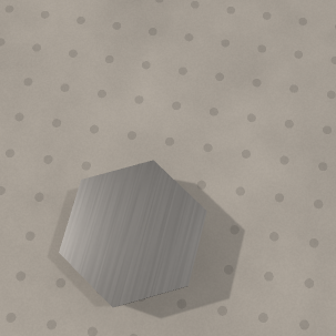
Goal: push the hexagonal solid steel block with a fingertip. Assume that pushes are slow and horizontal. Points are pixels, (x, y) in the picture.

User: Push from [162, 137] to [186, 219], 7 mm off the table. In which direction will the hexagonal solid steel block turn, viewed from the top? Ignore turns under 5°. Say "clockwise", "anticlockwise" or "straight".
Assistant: clockwise
